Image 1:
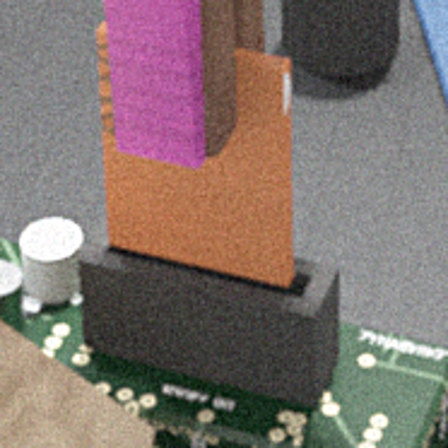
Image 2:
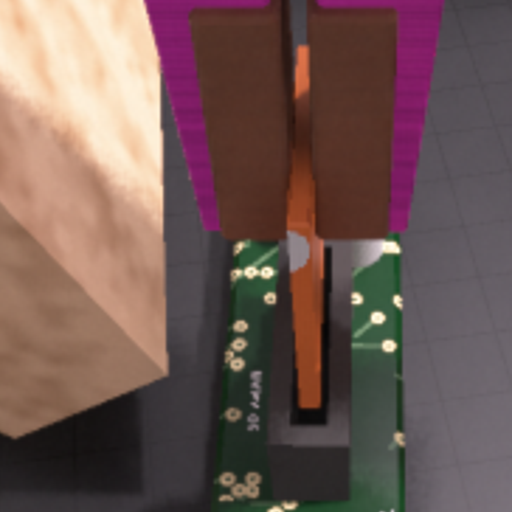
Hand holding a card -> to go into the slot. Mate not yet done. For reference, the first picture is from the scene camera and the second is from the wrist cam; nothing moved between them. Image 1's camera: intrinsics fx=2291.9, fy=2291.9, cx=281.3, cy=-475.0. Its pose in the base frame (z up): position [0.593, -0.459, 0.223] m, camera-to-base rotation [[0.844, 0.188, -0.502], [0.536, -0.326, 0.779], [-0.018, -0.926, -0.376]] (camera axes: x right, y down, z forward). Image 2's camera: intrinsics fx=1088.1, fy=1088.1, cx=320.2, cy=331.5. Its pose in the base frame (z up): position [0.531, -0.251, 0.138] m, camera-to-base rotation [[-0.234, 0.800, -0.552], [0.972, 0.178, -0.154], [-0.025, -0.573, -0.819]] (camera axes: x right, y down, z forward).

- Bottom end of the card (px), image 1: (200, 260)
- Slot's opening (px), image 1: (208, 263)
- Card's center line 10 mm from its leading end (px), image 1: (197, 194)
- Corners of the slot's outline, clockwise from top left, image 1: (118, 230), (313, 276), (301, 298), (104, 251)
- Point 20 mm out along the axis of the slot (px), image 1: (203, 130)
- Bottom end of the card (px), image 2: (312, 322)
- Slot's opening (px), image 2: (312, 330)
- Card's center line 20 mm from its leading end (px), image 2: (307, 212)
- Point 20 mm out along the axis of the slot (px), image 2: (306, 220)
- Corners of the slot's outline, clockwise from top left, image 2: (298, 245), (332, 245), (327, 425), (289, 425)
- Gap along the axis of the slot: 0.2 mm
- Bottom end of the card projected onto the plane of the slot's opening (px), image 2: (312, 323)
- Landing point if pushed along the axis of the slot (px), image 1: (200, 261)
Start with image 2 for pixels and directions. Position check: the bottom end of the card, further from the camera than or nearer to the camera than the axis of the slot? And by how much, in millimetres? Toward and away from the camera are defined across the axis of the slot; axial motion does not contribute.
1.1 mm further
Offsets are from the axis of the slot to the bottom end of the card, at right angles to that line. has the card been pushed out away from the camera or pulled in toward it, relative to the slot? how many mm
pushed out away from the camera, 1.1 mm
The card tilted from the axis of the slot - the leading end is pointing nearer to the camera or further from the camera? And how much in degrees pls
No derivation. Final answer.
0.0°
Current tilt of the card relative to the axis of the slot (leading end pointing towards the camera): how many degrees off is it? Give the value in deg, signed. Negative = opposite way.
0.0
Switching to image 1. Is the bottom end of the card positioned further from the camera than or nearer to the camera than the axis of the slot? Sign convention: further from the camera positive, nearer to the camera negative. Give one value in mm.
0.4
